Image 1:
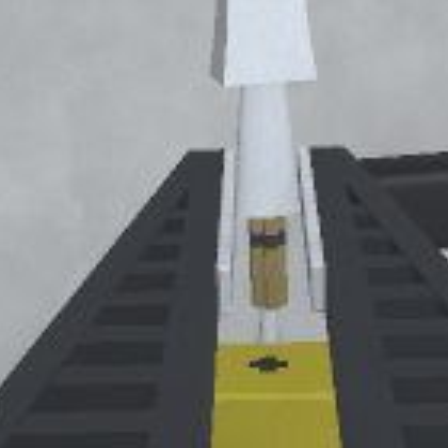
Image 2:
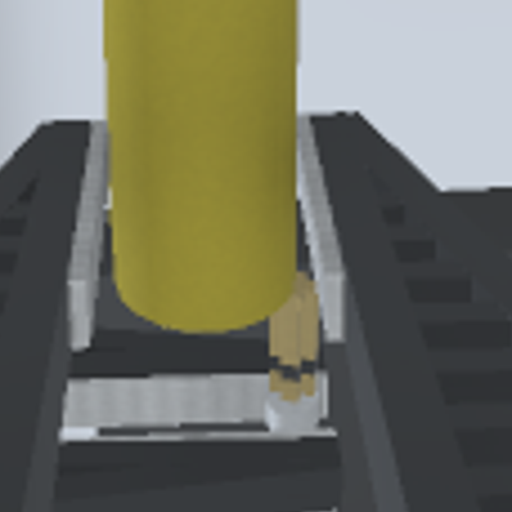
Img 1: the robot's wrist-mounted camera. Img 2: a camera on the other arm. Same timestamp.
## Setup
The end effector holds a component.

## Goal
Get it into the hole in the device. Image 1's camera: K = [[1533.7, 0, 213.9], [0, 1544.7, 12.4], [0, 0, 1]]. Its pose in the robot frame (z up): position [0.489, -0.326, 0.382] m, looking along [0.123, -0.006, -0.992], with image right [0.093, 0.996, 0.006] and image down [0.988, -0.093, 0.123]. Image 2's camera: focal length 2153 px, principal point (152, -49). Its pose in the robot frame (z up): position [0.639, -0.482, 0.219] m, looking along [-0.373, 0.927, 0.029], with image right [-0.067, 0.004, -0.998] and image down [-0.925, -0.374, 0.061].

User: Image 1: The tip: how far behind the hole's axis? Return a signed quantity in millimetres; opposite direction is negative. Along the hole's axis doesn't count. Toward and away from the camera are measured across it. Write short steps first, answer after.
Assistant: Image 1: tip at (269, 304), hole at (267, 364)
Image 2: tip at (294, 284), hole at (208, 249)
Let g be the gap along the axis, d the offset away from image 1's camera, and s the offset to the right in image 1
s ≈ 0.4 mm
In image 1 it looks 6.6 mm out along the axis: 0.92 g + 0.38 d = 6.6
In image 2 it looks 7.3 mm across the axis (right is positive): 1.0 d - 0.05 s = 7.3
Solving: g = 4.2 mm, d = 7.3 mm
So: 7.3
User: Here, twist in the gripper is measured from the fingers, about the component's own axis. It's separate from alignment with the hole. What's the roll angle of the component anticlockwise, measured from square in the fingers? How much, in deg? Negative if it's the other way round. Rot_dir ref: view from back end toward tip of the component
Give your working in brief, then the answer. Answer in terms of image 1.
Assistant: Across its tip, its midline runs from (252, 306) to (286, 302)
Square in the fingers, that would run from (252, 304) to (286, 304)
So it's rolled about 15° anticlockwise
So: 15
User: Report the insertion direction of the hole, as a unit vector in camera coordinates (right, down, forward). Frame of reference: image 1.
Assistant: [0.04, 0.98, 0.17]
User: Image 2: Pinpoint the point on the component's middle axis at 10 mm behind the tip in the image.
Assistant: (293, 379)
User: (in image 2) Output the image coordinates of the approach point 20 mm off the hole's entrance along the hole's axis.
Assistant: (210, 439)
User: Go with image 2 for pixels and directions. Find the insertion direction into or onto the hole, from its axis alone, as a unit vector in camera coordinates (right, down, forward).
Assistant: [-0.02, -0.90, -0.43]
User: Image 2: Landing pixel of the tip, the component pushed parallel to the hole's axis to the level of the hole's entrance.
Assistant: (294, 243)
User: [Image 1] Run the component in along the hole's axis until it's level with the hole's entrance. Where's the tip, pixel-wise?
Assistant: (270, 338)
